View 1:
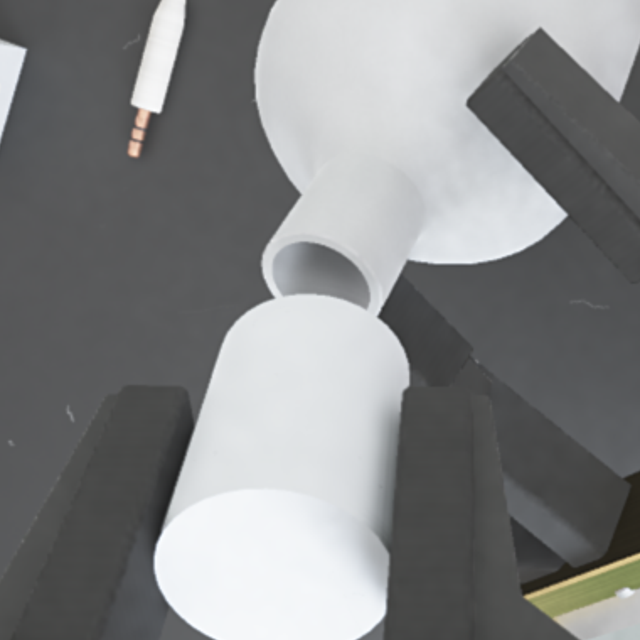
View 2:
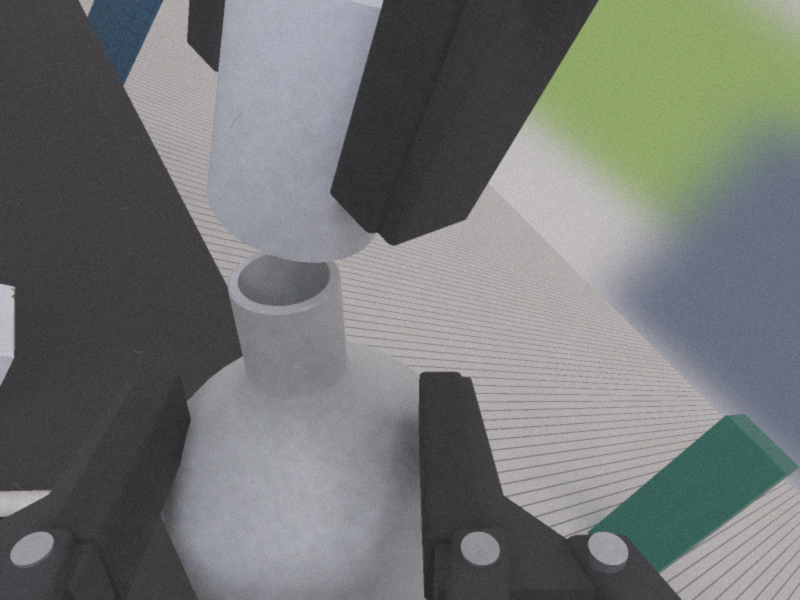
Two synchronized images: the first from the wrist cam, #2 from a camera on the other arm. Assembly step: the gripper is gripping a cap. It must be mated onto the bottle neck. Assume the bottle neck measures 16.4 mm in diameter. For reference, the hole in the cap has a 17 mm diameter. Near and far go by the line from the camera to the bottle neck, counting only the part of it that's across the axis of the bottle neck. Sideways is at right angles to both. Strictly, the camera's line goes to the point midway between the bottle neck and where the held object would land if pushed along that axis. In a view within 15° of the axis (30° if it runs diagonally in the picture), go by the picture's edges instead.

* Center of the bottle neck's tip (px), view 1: (320, 284)
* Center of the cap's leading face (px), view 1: (314, 372)
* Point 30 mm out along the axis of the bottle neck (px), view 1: (211, 465)
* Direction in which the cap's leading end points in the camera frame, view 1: [0.03, -0.55, 0.84]
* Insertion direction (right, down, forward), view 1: [0.31, -0.63, 0.71]
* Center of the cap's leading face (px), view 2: (296, 202)
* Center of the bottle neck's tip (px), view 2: (284, 276)
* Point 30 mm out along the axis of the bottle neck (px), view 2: (253, 68)
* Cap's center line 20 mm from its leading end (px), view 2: (330, 54)
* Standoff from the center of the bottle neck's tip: 14.6 mm
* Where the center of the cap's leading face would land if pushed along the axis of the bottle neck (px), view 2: (307, 293)
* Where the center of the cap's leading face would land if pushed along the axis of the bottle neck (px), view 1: (360, 290)
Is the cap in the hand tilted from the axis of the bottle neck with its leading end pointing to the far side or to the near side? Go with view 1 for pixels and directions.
Far side
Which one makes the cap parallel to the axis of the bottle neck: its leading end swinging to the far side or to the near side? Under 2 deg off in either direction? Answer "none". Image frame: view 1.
Near side
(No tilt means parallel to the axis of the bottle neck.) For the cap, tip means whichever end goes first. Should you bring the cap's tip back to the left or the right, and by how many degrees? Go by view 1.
The right, 11°
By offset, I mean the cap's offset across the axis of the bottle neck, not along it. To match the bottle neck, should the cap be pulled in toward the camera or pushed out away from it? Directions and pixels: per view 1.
Pushed out
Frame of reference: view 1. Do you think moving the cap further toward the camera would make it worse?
Yes
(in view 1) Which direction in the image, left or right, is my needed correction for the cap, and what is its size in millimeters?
Left, 4.7 mm
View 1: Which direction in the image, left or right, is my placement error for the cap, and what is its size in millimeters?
Right, 4.7 mm
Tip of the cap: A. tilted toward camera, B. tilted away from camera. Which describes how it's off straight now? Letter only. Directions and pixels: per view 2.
B
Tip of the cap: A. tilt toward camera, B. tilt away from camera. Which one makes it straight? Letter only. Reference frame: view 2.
A
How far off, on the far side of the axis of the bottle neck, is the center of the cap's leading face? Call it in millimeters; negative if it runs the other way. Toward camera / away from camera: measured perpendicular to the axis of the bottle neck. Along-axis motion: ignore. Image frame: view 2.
-4.6
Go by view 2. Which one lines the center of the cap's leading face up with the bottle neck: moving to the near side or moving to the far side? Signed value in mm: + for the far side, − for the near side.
4.6
